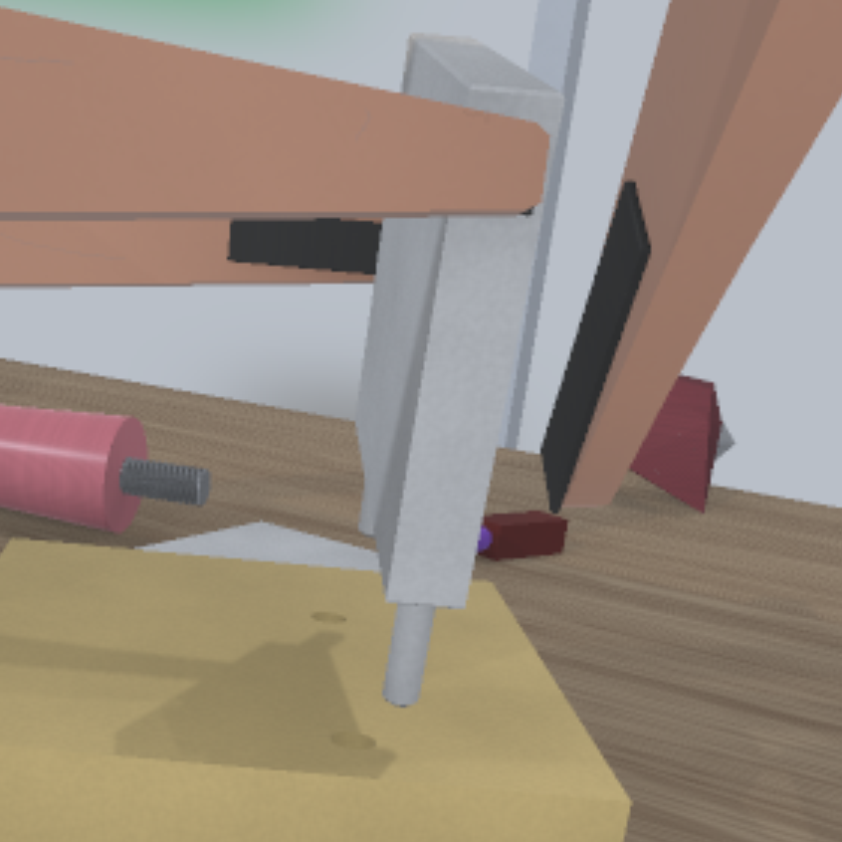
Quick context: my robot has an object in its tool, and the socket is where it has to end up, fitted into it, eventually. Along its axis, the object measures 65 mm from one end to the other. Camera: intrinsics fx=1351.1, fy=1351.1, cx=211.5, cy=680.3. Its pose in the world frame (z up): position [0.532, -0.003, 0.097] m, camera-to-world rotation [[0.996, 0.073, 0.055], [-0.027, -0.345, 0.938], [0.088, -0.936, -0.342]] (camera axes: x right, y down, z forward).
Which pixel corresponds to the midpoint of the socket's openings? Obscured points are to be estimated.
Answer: (339, 671)

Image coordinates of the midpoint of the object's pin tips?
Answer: (384, 606)

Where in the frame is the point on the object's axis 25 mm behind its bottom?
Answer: (414, 422)

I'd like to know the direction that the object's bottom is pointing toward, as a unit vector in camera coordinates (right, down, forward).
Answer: [-0.08, 0.86, 0.50]

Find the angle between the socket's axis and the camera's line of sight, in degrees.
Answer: 71

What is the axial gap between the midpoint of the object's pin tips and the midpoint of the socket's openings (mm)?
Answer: 9

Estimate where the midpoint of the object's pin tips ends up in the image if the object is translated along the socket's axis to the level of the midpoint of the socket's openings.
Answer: (374, 674)

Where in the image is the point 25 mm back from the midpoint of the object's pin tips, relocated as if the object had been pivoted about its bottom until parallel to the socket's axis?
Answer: (410, 414)

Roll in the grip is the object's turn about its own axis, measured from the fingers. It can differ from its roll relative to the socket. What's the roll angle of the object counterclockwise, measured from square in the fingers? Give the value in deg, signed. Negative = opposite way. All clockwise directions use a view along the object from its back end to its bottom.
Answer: 0

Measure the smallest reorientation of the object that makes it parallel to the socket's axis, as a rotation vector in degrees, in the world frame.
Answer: [-10, 1, 0]

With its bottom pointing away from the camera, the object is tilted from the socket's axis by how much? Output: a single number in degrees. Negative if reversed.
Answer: +10

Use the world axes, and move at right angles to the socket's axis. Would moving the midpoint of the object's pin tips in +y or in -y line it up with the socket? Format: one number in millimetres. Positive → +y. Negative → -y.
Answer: 0

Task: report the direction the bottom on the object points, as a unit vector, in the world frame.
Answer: [0.01, 0.17, -0.99]

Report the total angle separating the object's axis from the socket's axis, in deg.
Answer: 10
